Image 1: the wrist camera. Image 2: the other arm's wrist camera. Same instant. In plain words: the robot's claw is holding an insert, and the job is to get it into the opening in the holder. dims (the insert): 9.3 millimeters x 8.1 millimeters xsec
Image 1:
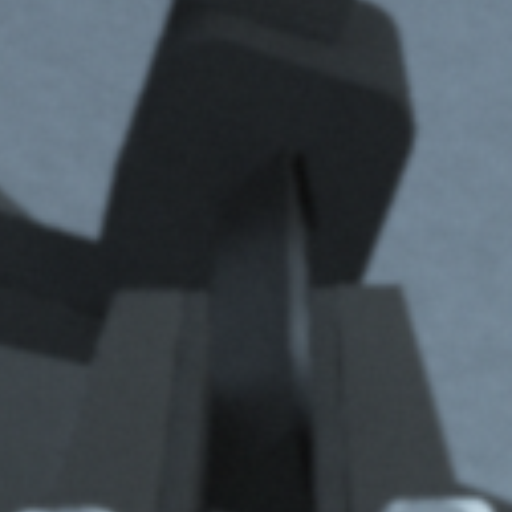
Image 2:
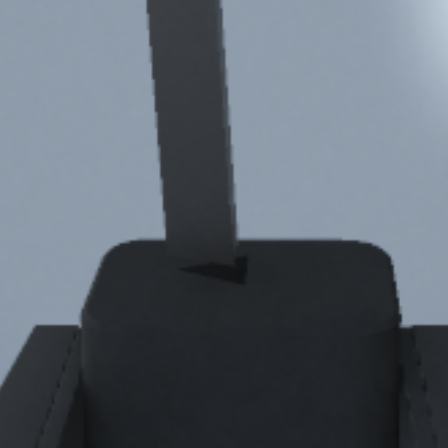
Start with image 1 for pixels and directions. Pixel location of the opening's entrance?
[285, 197]

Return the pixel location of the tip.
[270, 192]

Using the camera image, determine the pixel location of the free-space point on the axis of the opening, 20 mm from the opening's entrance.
[285, 272]

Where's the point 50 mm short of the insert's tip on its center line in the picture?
[269, 381]

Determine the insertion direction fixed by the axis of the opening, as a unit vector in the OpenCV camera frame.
[-0.01, -0.22, 0.98]

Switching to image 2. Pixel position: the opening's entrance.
[223, 269]

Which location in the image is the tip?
[213, 252]

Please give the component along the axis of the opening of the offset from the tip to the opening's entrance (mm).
2.9 mm

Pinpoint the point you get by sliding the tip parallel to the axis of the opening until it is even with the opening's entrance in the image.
[213, 276]

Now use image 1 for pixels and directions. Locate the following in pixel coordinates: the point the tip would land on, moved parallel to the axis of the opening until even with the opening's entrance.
[270, 182]

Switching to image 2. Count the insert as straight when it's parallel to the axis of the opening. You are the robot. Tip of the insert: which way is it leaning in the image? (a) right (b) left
a

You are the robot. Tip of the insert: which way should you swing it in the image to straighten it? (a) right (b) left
b

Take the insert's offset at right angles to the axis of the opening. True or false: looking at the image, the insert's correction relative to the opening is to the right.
True

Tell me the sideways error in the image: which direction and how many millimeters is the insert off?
Left, 1.2 mm

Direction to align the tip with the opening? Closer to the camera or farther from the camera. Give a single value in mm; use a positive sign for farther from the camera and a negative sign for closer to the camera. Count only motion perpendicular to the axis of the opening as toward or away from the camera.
2.0

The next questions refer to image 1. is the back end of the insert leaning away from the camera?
no

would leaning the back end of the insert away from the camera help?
yes
